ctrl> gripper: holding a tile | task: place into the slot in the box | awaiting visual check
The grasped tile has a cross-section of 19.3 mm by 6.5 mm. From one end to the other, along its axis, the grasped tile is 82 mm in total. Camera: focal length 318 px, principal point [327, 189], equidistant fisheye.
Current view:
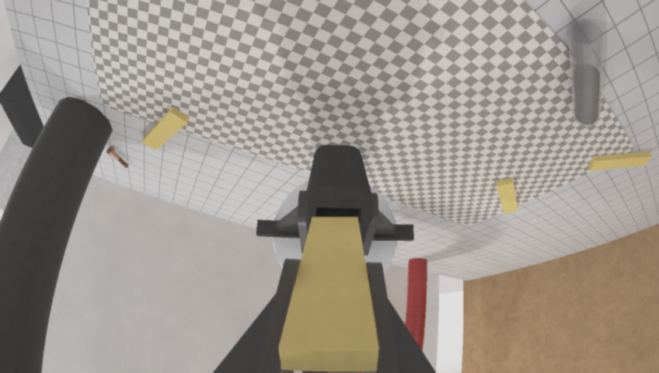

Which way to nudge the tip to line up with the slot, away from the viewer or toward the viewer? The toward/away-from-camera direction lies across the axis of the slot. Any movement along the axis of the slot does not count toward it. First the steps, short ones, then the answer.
Tip at [334, 224], slot at [338, 215]
Gap along the axis ≈ 6.1 mm
Pushed straight in, it lands at [334, 217]
Its miss has a component of 2.4 px away from the viewer
Scale that way ≈ 1.99 px/mm
Offset = 2.4 / 1.99 = 1.2 mm
Final answer: toward

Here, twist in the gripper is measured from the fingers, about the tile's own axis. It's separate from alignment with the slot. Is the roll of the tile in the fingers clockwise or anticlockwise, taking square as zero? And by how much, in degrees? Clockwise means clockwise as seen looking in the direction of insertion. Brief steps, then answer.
Across its tip, its midline runs from [312, 224] to [357, 224]
Square in the fingers, that would run from [312, 223] to [357, 225]
So it's rolled about 2° anticlockwise
Final answer: anticlockwise, 2 degrees

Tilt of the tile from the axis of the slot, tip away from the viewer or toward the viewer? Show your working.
Tip at [334, 224]
50 mm back along its center line: [332, 283]
If it were straight, that would be at [334, 306]
The difference has a component of 21.2 px toward the viewer
At about 2.53 px/mm, that's 21.2 / 2.53 = 8.4 mm
Its rear end leans asin(8.4 / 50) = 10° that way, so its tip points away from the viewer
Final answer: away
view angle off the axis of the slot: 28 degrees
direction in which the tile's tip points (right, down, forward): [0.04, -0.23, 0.97]
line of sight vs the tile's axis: 20 degrees
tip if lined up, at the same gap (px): [338, 221]
